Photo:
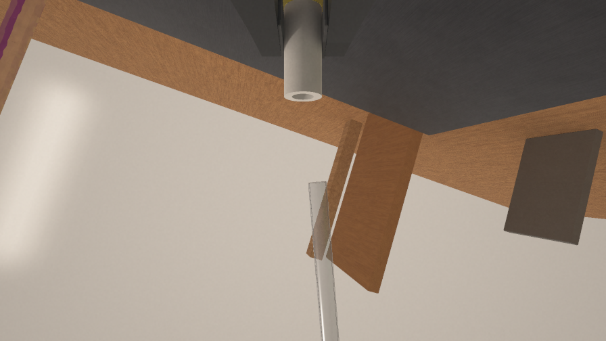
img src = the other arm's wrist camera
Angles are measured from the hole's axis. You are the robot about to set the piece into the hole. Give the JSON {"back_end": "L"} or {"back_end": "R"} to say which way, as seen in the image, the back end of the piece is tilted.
{"back_end": "R"}
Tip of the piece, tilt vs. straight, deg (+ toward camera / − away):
5°
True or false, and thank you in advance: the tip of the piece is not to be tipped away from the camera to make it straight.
False
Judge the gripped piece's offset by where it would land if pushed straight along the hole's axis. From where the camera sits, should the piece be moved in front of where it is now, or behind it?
in front
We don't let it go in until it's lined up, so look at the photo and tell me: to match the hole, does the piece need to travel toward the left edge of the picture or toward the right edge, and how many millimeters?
Toward the left edge, 5.1 mm
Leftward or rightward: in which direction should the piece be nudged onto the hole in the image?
Leftward
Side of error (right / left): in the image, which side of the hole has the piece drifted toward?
Right
